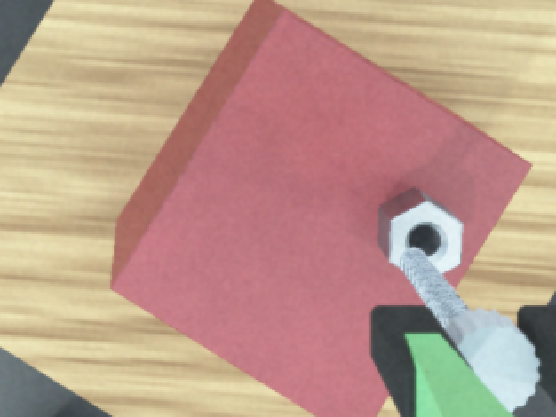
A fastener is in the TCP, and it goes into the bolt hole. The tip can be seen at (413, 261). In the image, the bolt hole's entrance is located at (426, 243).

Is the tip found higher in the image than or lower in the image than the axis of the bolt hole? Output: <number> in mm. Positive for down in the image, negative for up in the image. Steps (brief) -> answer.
Tip at (413, 261), bolt hole at (426, 243)
Gap along the axis ≈ 8.1 mm
Pushed straight in, it lands at (401, 245)
Its miss has a component of 2.2 px down in the image
Scale that way ≈ 4.63 px/mm
Offset = 2.2 / 4.63 = 0.5 mm
Final answer: 0.5

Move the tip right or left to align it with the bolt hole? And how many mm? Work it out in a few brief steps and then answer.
Tip at (413, 261), bolt hole at (426, 243)
Gap along the axis ≈ 8.1 mm
Pushed straight in, it lands at (401, 245)
Its miss has a component of 25.5 px left
Scale that way ≈ 4.64 px/mm
Offset = 25.5 / 4.64 = 5.5 mm
Final answer: right, 5.5 mm

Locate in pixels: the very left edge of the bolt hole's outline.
(410, 243)

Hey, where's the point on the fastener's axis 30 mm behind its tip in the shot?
(470, 337)

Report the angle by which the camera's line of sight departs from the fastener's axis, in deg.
28°

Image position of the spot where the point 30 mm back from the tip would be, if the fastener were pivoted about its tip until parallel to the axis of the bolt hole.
(470, 337)
